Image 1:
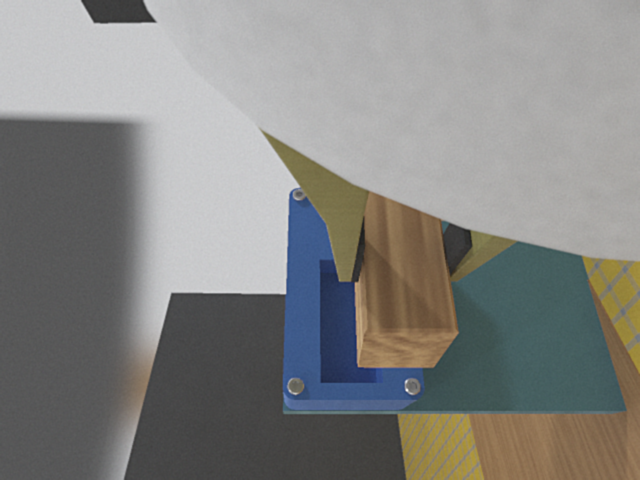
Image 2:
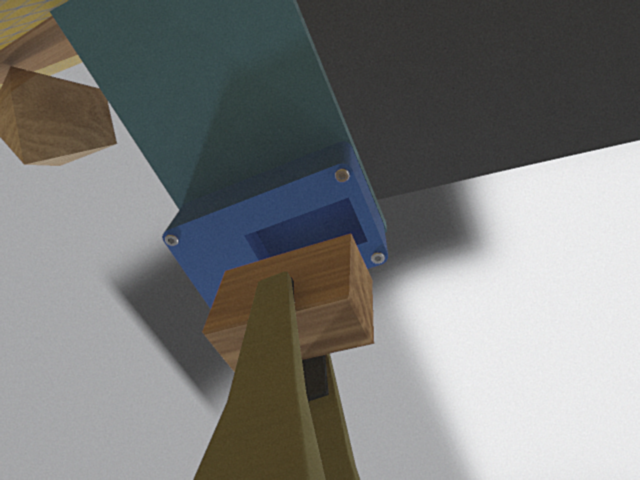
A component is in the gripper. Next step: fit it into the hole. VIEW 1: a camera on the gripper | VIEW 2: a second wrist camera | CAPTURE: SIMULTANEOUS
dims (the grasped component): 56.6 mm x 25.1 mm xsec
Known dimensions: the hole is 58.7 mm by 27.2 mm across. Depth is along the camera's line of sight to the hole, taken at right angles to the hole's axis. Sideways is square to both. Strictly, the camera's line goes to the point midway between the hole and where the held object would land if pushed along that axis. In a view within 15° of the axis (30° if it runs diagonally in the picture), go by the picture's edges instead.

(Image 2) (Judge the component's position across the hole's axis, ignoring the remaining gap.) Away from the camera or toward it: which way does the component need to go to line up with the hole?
away

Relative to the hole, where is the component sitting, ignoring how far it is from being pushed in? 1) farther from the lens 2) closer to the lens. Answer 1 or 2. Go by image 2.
2

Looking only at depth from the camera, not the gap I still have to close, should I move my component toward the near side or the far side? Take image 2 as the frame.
Toward the far side.

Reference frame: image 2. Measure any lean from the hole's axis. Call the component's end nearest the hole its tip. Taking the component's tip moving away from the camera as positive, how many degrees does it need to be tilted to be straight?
5°
